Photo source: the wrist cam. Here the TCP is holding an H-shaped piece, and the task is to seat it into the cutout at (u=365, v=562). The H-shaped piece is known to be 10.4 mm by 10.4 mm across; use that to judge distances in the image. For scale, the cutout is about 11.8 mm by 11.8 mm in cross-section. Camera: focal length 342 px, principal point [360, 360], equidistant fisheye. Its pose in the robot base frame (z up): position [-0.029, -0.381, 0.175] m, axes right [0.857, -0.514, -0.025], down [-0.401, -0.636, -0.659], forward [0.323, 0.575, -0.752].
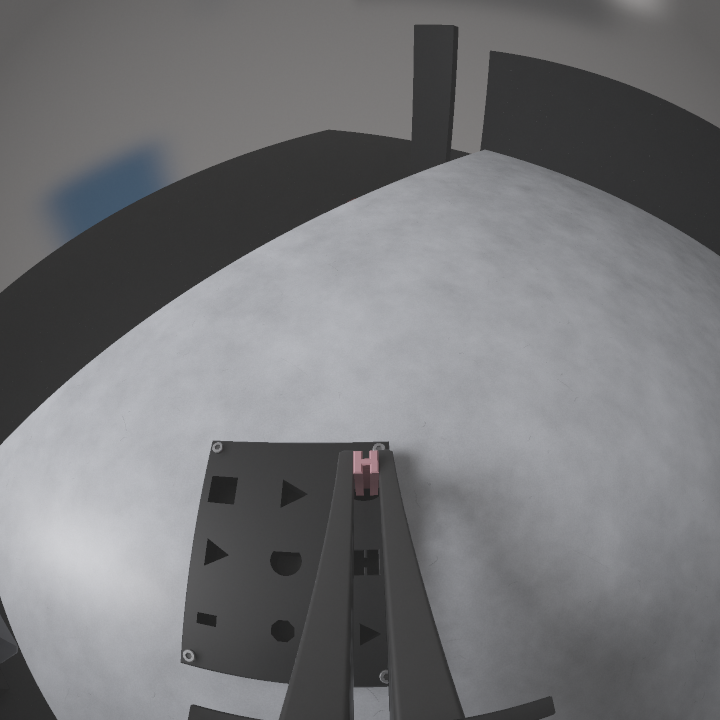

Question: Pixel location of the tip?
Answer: [366, 485]
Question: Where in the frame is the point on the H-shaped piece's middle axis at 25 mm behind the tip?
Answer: [366, 465]
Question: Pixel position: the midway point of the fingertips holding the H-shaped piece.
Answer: [365, 454]
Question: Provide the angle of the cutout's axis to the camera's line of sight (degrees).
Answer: 7 deg
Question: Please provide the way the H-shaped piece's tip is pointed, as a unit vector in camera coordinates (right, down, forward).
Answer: [0.03, 0.66, 0.75]
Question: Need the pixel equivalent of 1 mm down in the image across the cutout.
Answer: 2.1
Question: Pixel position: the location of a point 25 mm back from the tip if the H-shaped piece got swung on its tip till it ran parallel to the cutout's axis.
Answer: [366, 465]
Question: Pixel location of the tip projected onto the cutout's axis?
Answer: [365, 562]
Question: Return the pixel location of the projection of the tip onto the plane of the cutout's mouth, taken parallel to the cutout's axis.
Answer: [366, 486]
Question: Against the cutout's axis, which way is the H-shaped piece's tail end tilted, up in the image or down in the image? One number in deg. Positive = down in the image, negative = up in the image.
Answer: 0
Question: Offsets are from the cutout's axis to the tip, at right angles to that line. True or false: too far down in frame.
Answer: False
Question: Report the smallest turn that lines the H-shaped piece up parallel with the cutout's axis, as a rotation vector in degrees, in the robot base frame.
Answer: [0, 0, 0]
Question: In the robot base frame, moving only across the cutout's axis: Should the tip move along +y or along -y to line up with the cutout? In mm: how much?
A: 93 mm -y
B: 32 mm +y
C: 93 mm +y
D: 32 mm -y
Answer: D
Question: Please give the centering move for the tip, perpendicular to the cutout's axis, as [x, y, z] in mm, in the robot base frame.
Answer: [-20.2, -32.3, 0.0]
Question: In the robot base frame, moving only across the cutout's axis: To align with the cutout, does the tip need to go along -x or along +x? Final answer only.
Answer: -x
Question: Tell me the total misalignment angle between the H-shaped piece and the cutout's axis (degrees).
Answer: 0 deg
